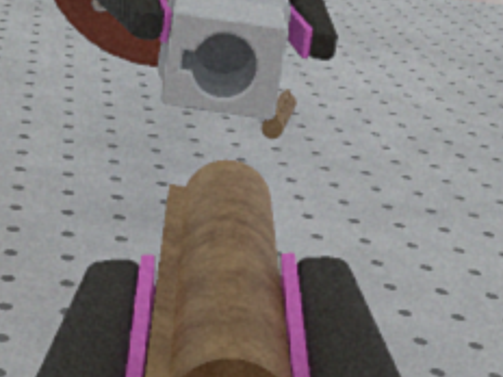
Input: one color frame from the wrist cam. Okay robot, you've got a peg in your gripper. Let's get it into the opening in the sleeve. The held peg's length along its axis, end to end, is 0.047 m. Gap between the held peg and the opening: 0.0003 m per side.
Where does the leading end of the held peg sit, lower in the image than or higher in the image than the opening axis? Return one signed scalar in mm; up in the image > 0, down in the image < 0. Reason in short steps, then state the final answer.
Tip at (226, 203), opening at (224, 66)
Gap along the axis ≈ 63.5 mm
Pushed straight in, it lands at (224, 66)
Its miss has a component of 0.4 px down in the image
Scale that way ≈ 5.92 px/mm
Offset = 0.4 / 5.92 = 0.1 mm
=> -0.1
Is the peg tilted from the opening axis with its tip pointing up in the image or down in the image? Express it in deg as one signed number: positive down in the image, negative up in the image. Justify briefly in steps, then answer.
Tip at (226, 203)
30 mm back along its center line: (227, 323)
If it were straight, that would be at (227, 323)
The difference has a component of 0.6 px down in the image
At about 10.73 px/mm, that's 0.6 / 10.73 = 0.1 mm
Its tail end leans asin(0.1 / 30) = 0° that way
=> 0
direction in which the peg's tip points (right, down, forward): [-0.02, -0.09, 1.00]
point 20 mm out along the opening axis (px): (224, 99)
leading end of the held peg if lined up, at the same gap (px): (225, 202)
